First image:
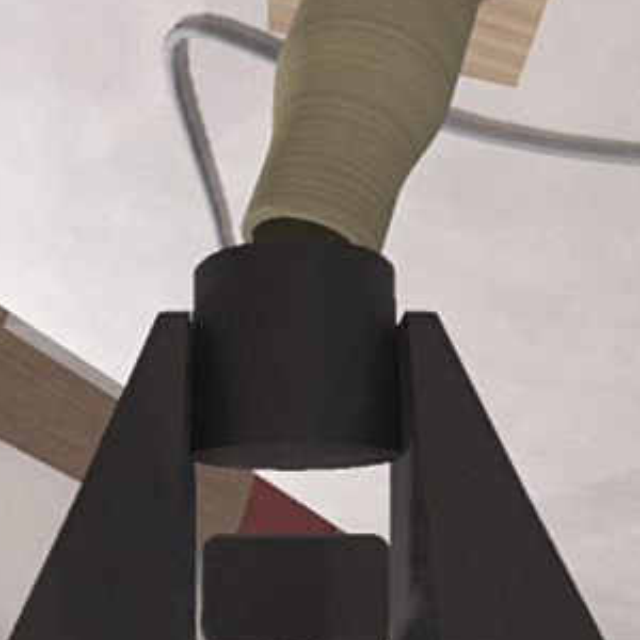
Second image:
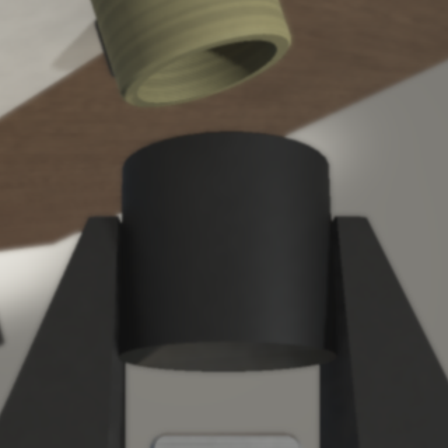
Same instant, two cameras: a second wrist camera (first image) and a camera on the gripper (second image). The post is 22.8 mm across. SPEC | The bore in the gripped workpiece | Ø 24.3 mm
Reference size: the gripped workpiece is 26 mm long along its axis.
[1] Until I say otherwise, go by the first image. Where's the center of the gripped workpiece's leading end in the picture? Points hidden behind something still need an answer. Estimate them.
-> (293, 274)
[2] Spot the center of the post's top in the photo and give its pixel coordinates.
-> (307, 251)
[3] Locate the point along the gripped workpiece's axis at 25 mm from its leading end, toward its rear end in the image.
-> (295, 447)
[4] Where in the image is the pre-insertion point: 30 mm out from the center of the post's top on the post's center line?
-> (249, 422)
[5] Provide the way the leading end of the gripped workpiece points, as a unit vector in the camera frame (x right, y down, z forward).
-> [0.00, -0.97, 0.24]
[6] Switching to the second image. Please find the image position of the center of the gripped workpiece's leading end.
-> (225, 169)
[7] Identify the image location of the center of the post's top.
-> (207, 73)
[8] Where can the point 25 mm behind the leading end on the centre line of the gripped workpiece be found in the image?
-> (227, 348)
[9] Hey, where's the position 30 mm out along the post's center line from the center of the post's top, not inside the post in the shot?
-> (280, 297)
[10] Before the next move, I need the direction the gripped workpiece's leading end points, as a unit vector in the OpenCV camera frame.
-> [0.00, -0.97, 0.24]
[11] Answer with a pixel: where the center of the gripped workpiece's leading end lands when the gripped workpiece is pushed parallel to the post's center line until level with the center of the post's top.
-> (202, 99)
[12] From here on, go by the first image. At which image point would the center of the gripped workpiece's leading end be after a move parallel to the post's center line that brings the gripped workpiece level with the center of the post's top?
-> (314, 213)
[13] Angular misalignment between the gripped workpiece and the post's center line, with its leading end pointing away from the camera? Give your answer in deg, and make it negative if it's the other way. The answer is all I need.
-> -7
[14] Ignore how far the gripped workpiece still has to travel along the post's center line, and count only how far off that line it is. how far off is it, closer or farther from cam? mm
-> closer, 11 mm
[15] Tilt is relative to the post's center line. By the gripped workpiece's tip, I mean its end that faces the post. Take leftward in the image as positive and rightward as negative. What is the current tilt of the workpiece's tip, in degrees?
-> 18°
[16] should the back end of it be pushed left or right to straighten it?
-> left
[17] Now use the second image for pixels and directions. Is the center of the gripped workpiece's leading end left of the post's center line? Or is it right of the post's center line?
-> Left
